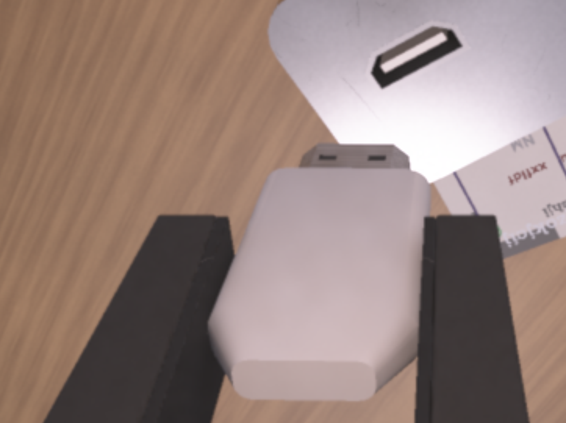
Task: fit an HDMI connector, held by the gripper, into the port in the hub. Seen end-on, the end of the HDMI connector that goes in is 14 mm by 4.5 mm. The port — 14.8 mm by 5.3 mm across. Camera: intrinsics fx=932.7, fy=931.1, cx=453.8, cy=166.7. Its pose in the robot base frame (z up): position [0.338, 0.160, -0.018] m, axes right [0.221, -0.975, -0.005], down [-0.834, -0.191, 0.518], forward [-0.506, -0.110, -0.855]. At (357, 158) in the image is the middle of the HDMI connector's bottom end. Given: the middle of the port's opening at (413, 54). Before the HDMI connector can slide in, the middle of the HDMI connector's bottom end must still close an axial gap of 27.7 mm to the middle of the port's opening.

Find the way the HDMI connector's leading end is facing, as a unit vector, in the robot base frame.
[-0.05, -0.02, -1.00]
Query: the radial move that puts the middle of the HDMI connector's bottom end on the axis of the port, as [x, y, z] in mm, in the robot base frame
[3.4, -5.5, 0.0]
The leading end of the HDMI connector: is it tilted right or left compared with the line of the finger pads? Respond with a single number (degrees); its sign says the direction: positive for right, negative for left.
1
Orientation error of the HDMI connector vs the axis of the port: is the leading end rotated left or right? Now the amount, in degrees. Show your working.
Leading end at (357, 158)
30 mm back along its center line: (324, 293)
If it were straight, that would be at (329, 307)
The difference has a component of 6.3 px left
At about 9.87 px/mm, that's 6.3 / 9.87 = 0.6 mm
Its tail end leans asin(0.6 / 30) = 1° that way, so its leading end points right
Final answer: Right, 1°
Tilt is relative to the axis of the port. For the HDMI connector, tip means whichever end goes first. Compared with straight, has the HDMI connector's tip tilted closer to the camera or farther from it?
Farther from the camera.
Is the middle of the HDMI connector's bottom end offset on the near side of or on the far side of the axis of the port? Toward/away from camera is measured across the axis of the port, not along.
Far side
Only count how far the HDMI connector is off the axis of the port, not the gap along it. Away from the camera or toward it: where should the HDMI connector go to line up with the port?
Toward it
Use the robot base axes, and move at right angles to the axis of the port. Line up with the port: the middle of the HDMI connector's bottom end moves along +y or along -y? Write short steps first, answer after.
Move right ≈ 5.7 mm, along [0.06, -1.00, 0.00]
Move to the far side ≈ -3.1 mm, along [-1.00, -0.06, 0.00]
y: 5.7 × -1.0 + -3.1 × -0.06 = -5.5 mm
Final answer: -y
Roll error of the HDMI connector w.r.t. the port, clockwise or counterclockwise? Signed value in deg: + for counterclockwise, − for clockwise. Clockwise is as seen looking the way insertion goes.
-30
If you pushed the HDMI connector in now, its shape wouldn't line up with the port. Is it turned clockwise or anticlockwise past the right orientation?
It's turned clockwise past it.
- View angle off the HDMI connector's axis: 28°
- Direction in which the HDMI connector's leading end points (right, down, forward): [0.02, -0.47, 0.88]
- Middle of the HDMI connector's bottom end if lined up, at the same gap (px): (403, 143)
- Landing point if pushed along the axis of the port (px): (373, 67)
